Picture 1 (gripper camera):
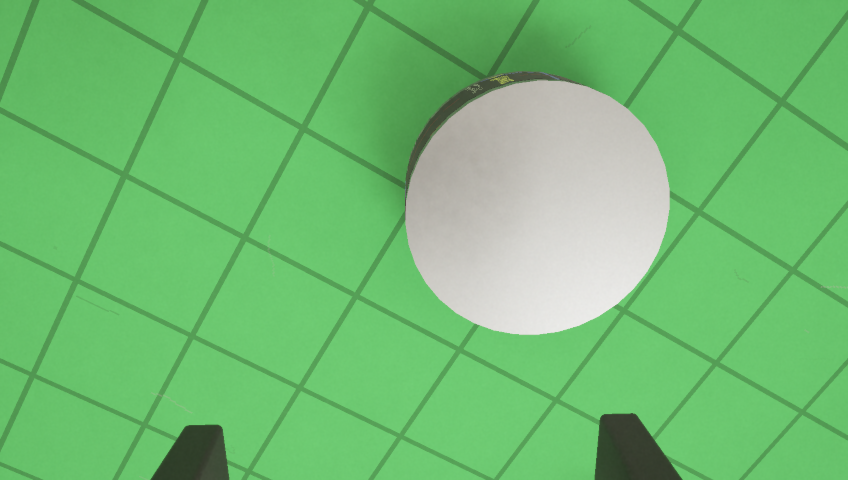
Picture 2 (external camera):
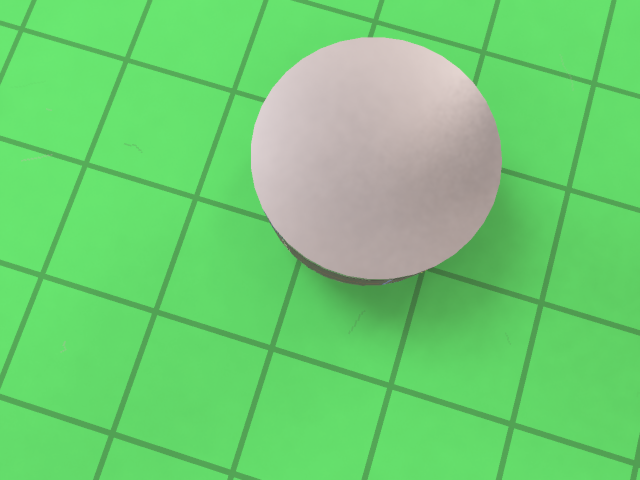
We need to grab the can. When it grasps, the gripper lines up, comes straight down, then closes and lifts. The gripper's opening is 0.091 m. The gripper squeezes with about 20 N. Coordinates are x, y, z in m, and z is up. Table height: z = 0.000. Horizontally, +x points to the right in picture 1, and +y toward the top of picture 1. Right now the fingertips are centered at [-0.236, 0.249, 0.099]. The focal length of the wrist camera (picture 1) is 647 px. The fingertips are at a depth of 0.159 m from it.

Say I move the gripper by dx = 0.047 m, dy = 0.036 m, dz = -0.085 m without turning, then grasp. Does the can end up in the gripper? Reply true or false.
false

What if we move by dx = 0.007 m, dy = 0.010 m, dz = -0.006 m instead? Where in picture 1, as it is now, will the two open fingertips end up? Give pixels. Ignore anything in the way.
[259, 410] and [622, 400]

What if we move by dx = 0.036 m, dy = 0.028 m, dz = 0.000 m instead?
[372, 358] and [760, 348]

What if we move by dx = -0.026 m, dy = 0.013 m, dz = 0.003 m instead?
[107, 428] and [497, 417]

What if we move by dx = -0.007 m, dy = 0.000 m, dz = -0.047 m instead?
[243, 363] and [532, 356]

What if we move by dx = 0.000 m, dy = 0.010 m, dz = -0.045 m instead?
[261, 338] and [558, 331]
